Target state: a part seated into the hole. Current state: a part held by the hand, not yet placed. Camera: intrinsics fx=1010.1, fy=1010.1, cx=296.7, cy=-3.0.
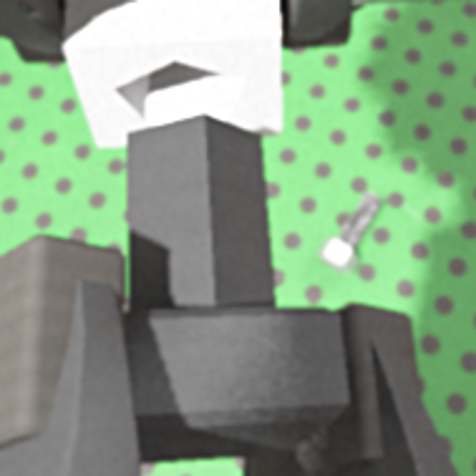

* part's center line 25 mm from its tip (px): [203, 390]
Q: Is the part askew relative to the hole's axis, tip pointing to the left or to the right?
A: left
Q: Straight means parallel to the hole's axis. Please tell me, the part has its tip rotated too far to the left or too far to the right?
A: Too far to the left.
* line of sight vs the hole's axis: 60.6 deg
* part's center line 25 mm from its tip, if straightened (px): [193, 388]
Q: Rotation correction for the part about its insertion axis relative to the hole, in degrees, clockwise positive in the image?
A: -14.3
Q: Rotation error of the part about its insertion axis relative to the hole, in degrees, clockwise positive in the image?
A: +14.3
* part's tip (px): [191, 142]
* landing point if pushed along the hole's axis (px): [191, 84]
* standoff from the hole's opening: 7.1 mm
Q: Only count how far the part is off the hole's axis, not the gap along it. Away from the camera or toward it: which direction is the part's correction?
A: Away from the camera.
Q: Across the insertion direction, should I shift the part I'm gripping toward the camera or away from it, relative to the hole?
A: I should shift it away from the camera.
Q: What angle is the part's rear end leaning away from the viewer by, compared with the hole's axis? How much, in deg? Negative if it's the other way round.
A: 2.7
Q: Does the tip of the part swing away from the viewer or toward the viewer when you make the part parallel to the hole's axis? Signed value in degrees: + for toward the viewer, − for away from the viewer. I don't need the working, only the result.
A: -2.7
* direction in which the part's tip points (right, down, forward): [-0.10, -0.85, 0.52]
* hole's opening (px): [181, 95]
